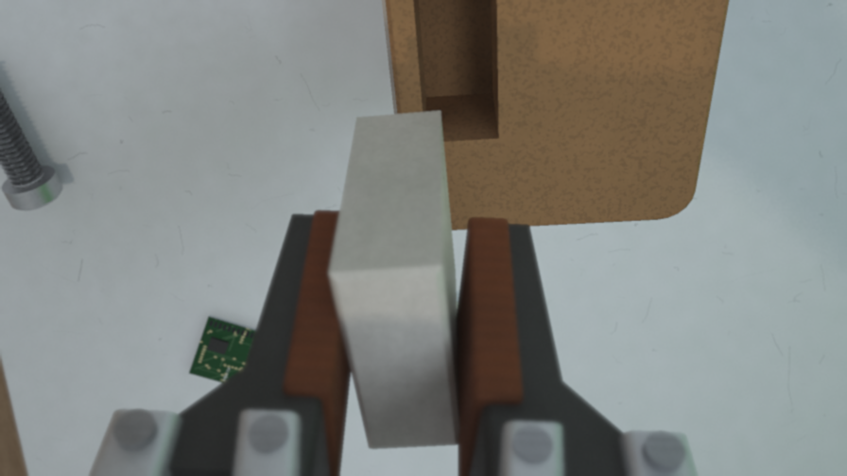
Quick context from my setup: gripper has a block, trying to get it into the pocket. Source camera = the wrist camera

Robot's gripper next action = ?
Shift the block 9.3 mm to the right and 13.4 mm toward the viewer. Then slide it straight in.
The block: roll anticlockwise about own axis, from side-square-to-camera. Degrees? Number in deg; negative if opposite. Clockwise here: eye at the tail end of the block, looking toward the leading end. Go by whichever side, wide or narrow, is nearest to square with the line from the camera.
8.6
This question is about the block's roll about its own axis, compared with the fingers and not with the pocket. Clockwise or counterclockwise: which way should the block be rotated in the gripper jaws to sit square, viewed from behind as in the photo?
Clockwise
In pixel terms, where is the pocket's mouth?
[458, 61]
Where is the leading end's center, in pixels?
[409, 197]
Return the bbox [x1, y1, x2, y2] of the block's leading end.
[362, 112, 450, 269]
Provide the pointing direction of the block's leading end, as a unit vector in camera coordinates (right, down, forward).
[0.02, -0.60, 0.80]
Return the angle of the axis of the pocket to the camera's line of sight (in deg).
23.9
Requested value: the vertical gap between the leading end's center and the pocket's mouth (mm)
29.8
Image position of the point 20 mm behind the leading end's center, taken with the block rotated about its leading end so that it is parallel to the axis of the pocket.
[406, 266]
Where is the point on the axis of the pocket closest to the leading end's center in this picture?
[462, 133]
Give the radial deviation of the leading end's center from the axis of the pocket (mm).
16.3
